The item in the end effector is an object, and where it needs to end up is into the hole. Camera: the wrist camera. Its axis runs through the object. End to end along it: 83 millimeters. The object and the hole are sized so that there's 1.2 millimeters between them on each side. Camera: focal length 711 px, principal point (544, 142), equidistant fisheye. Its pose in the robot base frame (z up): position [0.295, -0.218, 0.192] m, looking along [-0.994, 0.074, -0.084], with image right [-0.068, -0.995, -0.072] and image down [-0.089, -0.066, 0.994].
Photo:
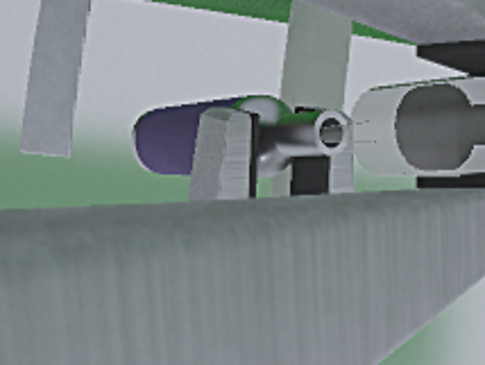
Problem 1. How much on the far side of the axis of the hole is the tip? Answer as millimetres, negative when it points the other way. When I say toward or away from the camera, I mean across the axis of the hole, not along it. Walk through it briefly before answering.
Tip at (326, 135), hole at (331, 132)
Gap along the axis ≈ 2.9 mm
Pushed straight in, it lands at (319, 135)
Its miss has a component of 12.3 px towards the camera
Scale that way ≈ 3.43 px/mm
Offset = 12.3 / 3.43 = 3.6 mm
=> -3.6
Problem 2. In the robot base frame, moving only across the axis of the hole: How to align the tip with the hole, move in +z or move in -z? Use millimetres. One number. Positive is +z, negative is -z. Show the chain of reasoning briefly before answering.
Move down in the image ≈ -0.4 mm, along [-0.12, -0.10, 0.99]
Move away from the camera ≈ 3.6 mm, along [-0.85, -0.50, -0.15]
z: -0.4 × 0.99 + 3.6 × -0.15 = -0.9 mm
=> -0.9
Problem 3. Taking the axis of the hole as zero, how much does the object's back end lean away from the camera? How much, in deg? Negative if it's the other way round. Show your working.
If it were straight, the object would be seen about 38° from end-on
It's seen about 38° from end-on
Its back end leans 38 - 38 = 0°
=> 0
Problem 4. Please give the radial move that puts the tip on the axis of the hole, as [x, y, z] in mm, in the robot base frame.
[-3.0, -1.7, -1.0]
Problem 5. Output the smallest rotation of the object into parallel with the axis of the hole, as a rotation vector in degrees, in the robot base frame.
[-1, -1, 0]
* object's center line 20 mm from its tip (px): (387, 130)
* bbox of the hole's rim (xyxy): [319, 117, 343, 148]
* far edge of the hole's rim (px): (343, 132)
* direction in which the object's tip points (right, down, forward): [-0.83, 0.04, 0.56]
